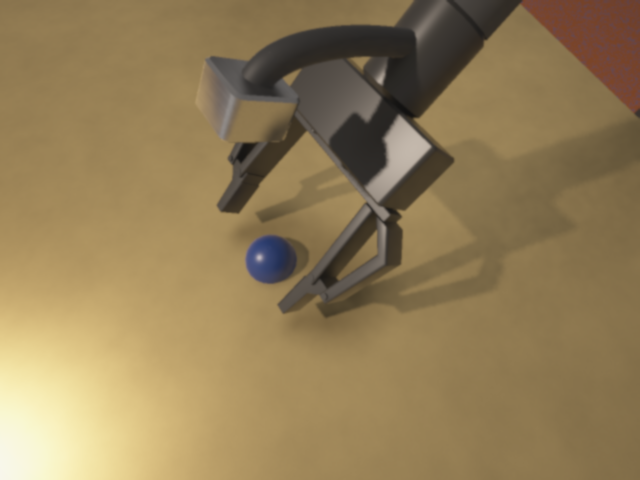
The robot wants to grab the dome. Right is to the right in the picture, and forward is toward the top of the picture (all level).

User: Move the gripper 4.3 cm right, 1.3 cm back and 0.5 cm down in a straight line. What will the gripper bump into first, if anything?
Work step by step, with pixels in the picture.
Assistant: Path of the gripper's tip: (256, 255) to (313, 273)
Height above the table: 2.1 cm to 1.6 cm
Nothing is in the way.
Answer: Nothing
